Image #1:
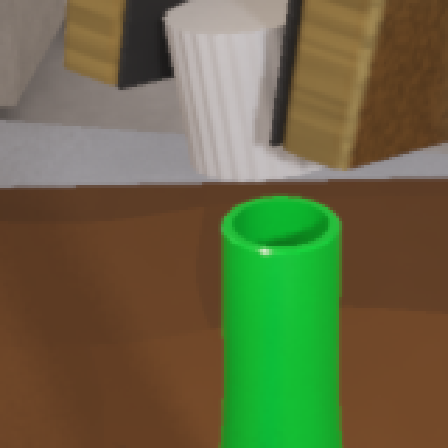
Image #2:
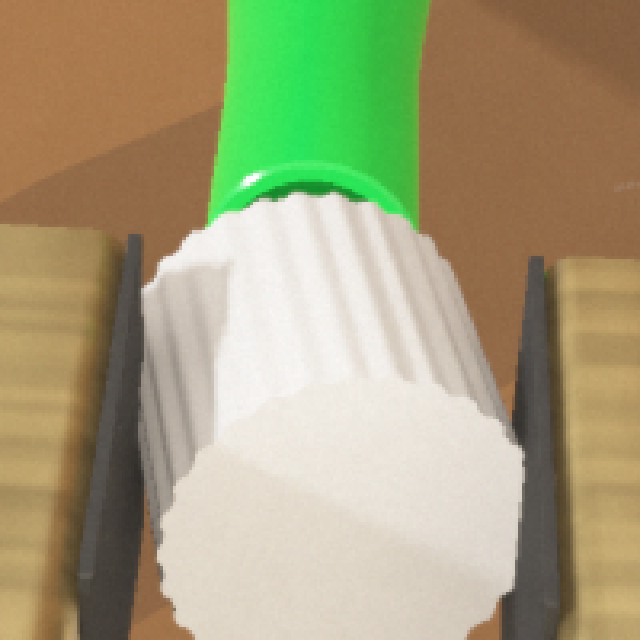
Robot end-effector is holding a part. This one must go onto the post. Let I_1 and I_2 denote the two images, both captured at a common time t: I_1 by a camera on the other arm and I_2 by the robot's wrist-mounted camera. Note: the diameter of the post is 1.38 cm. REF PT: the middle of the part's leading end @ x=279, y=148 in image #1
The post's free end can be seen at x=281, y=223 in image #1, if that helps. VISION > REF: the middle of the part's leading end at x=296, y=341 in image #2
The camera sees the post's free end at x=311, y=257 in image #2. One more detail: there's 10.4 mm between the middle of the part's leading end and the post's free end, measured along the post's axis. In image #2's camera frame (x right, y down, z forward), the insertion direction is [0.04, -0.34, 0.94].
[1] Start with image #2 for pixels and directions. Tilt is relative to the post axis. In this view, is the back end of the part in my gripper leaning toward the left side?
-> No
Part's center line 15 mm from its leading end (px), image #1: x=258, y=24
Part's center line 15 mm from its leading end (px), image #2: x=341, y=507

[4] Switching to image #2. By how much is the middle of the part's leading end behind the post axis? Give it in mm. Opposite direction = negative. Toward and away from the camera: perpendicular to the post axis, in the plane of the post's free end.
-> -1.0
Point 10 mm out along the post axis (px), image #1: x=281, y=147
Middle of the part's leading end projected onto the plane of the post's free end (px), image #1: x=279, y=227
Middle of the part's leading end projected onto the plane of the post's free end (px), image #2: x=303, y=243
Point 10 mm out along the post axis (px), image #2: x=305, y=351
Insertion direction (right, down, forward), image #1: [-0.05, 0.88, 0.48]
